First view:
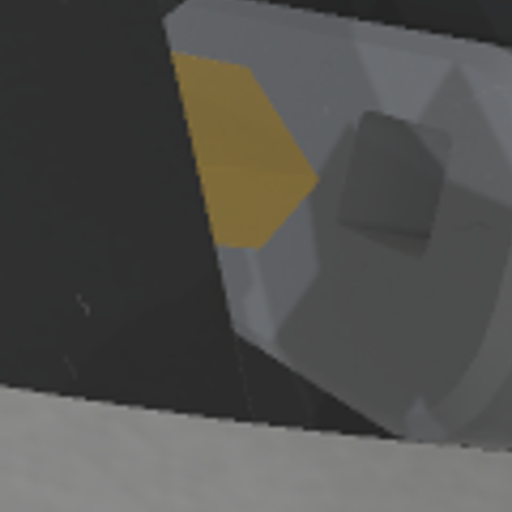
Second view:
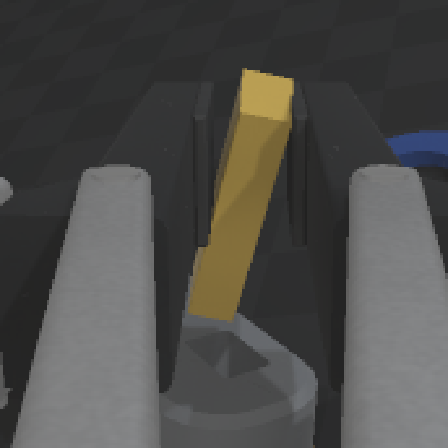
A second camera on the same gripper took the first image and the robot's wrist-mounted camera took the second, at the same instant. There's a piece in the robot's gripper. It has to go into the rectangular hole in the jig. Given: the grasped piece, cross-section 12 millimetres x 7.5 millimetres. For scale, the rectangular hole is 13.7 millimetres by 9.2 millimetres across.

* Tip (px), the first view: [252, 156]
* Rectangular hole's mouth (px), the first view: [391, 181]
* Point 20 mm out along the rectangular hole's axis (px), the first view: [144, 136]
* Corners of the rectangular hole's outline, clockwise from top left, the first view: [362, 107], [455, 134], [423, 262], [334, 223]
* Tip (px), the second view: [212, 293]
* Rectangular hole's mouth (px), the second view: [227, 353]
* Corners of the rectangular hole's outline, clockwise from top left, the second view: [182, 341], [228, 329], [273, 364], [225, 379]
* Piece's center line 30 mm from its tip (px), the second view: [252, 148]
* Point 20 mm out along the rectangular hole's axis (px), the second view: [231, 244]
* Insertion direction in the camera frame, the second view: [-0.04, 0.97, 0.25]
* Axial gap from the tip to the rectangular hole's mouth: 9 mm
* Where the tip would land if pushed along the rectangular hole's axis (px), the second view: [211, 342]
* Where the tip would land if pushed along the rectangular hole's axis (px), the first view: [362, 176]
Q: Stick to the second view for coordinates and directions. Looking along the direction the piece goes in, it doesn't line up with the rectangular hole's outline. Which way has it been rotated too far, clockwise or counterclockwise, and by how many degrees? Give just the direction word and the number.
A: clockwise 33.8
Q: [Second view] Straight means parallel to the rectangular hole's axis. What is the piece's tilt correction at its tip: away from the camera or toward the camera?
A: The tip needs 16.0° toward the camera.
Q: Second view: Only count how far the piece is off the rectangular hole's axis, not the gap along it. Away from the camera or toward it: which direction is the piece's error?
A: Away from the camera.
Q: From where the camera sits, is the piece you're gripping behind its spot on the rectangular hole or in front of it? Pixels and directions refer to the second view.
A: Behind
